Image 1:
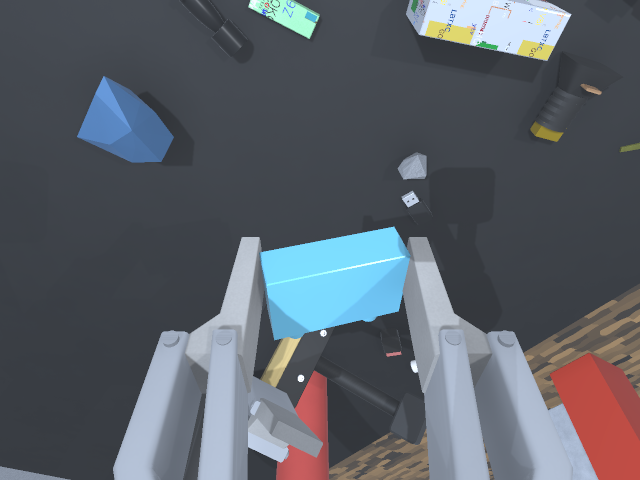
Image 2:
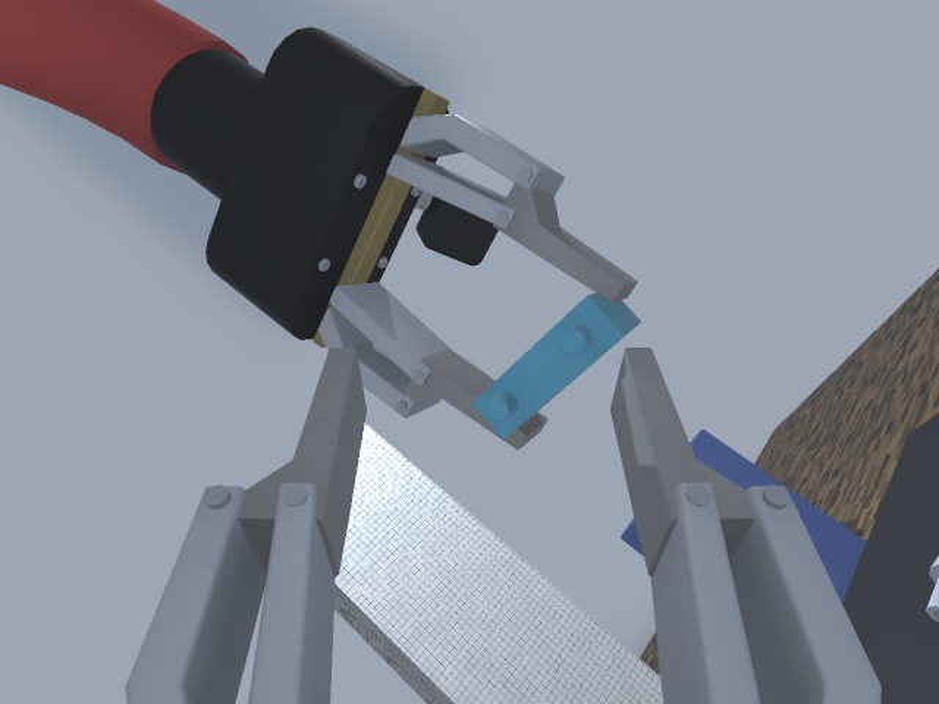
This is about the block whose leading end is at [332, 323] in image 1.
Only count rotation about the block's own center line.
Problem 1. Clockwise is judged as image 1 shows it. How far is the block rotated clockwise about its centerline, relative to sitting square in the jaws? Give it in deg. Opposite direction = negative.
-15.2
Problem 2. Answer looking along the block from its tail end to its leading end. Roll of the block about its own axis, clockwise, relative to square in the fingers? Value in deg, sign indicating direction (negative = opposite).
-15.2
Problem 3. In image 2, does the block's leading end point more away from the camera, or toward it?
toward
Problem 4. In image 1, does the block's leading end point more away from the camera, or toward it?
away
